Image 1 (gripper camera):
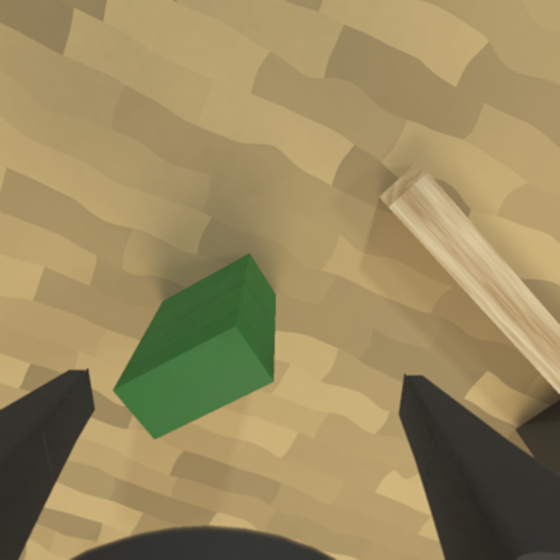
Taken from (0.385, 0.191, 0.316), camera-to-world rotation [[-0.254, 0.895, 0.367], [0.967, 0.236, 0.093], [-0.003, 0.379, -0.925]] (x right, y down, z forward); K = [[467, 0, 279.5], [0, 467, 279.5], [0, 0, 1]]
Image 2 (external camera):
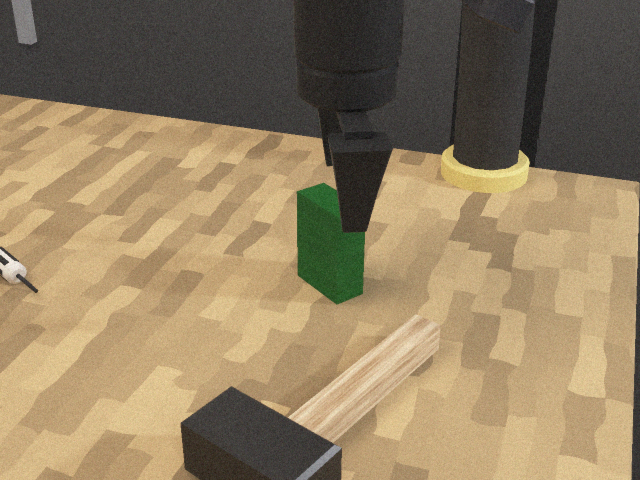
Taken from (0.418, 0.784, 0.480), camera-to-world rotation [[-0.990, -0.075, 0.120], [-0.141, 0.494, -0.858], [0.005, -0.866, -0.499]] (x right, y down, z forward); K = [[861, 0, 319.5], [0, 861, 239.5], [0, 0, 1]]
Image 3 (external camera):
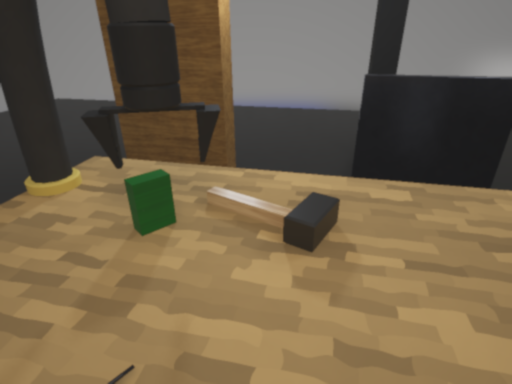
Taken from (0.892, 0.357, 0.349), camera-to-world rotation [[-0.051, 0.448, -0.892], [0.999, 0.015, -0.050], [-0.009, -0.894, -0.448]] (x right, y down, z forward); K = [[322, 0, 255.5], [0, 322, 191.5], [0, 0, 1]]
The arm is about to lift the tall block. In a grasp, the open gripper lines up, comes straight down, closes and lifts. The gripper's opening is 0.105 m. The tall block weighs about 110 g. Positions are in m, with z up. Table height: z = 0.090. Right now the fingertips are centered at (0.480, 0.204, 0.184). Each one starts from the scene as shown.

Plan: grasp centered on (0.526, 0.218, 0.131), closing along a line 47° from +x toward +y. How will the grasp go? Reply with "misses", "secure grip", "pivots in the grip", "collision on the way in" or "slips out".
collision on the way in

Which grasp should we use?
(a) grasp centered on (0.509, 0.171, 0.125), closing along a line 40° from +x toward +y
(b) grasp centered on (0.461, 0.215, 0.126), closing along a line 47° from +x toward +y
(a)

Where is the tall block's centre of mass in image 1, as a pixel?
(208, 334)

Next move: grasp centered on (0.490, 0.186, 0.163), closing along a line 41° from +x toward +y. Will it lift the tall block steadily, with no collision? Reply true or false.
true

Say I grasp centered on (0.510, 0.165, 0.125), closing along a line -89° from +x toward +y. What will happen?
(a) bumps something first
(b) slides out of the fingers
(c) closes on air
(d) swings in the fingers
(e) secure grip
b
